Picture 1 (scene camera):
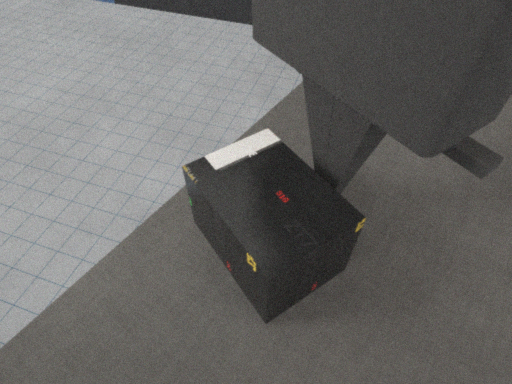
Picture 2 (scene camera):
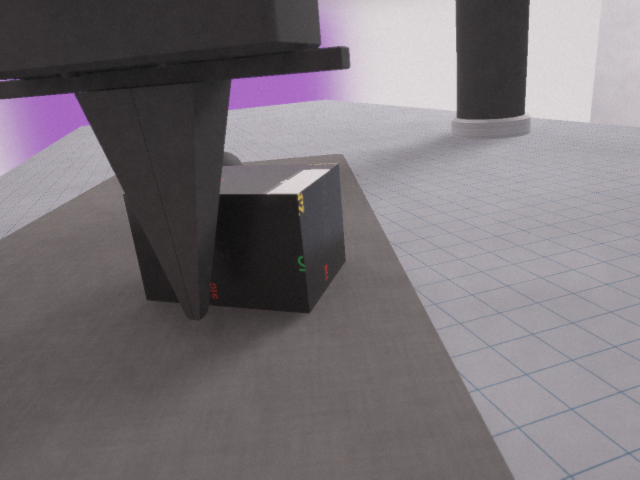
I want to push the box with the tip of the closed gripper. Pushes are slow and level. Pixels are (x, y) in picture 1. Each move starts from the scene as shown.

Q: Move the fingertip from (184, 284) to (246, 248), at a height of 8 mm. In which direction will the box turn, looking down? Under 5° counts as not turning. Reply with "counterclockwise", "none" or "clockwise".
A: none

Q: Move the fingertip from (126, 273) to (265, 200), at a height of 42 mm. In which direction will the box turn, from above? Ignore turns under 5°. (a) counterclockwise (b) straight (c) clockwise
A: b

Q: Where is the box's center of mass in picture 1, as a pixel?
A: (266, 219)

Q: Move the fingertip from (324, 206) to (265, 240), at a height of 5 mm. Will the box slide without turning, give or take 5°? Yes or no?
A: Yes

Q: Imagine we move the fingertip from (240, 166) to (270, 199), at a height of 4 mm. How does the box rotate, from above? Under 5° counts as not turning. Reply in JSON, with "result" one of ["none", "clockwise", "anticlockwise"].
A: {"result": "clockwise"}

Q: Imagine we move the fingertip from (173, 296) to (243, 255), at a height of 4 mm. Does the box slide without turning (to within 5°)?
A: Yes

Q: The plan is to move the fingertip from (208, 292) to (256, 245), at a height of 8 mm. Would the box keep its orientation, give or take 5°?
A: Yes.

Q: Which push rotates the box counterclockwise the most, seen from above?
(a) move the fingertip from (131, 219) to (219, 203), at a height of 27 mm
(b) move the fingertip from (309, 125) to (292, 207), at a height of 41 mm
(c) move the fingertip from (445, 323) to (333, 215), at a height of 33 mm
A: (c)

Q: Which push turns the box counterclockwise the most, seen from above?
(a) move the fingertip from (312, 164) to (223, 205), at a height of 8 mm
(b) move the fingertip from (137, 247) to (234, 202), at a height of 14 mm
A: (a)

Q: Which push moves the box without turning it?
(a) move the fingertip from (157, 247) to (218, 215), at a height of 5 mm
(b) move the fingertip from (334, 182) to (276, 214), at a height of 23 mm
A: (b)
